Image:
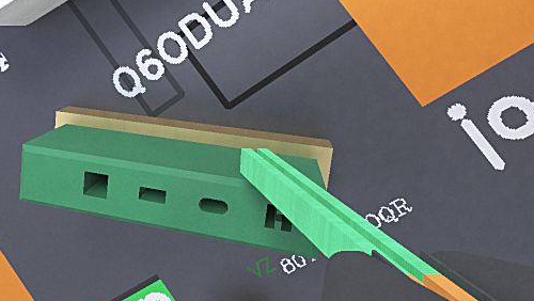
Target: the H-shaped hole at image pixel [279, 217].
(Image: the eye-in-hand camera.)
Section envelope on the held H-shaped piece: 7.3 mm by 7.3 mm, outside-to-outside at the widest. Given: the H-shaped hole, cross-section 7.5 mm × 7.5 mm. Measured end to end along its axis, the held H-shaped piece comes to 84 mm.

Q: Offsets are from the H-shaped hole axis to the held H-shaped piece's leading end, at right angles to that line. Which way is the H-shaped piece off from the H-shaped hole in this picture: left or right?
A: left

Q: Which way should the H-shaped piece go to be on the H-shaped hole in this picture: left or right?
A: right
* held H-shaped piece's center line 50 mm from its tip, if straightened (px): (244, 216)

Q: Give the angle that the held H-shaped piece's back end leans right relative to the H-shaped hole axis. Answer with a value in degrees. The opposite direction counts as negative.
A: +20

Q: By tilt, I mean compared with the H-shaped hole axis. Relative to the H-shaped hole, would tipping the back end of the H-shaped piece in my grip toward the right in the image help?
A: No

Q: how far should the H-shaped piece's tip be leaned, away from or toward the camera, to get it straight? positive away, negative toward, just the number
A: +2°
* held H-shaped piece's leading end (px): (253, 160)
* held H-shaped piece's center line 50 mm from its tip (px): (334, 228)
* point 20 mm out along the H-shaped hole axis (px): (279, 242)

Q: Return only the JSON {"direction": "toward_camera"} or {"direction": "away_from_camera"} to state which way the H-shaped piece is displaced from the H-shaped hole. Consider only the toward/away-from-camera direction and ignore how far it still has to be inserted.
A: {"direction": "toward_camera"}

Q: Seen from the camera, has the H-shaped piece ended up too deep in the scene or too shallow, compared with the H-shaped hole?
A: Too shallow
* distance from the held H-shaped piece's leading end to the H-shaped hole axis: 19.8 mm
